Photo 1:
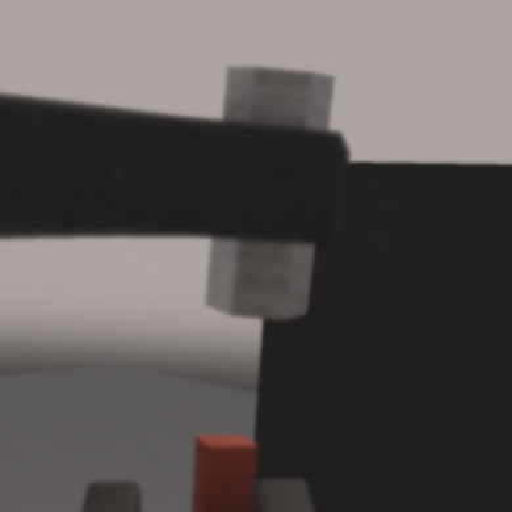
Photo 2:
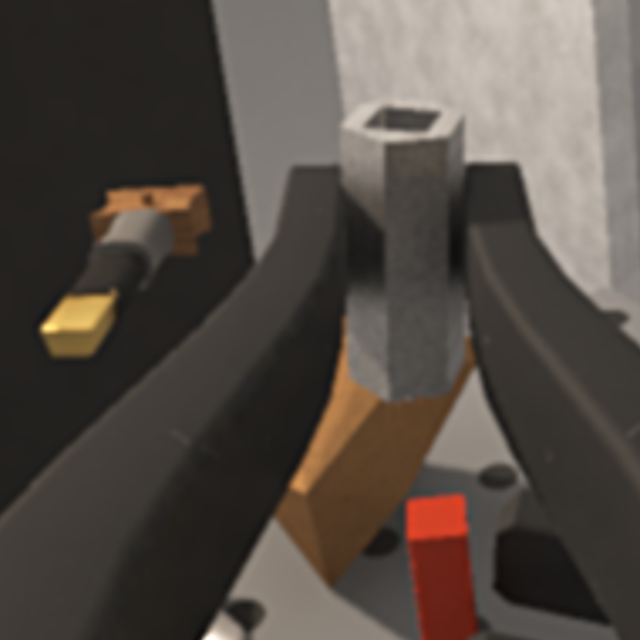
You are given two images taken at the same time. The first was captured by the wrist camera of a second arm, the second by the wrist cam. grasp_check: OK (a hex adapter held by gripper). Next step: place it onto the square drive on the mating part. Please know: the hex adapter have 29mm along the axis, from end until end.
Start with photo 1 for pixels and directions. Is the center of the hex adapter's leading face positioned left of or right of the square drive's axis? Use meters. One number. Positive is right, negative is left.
0.0026

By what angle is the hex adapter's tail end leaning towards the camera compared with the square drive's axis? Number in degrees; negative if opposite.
5

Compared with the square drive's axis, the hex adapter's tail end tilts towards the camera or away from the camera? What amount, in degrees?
towards, 5 degrees

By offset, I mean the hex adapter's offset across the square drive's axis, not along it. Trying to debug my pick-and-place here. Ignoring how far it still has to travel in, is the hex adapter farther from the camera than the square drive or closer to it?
Farther

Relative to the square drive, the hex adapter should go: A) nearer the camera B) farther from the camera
A

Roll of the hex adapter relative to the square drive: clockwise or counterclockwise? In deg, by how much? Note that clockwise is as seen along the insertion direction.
clockwise, 17 degrees
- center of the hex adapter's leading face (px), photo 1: (255, 310)
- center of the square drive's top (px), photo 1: (225, 440)
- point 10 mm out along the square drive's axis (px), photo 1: (231, 362)
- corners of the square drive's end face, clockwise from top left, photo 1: (194, 435), (241, 434), (258, 446), (209, 446)
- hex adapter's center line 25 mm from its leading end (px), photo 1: (277, 106)
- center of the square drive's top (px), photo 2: (436, 516)
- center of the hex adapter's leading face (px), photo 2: (406, 371)
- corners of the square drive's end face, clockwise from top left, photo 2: (407, 500), (463, 494), (466, 534), (407, 539)
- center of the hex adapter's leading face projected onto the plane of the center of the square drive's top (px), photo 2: (422, 498)
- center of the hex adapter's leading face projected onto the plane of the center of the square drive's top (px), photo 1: (246, 437)

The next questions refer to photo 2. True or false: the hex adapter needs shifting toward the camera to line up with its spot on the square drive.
True

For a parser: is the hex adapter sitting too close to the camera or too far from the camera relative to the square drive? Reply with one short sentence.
It is too far from the camera.
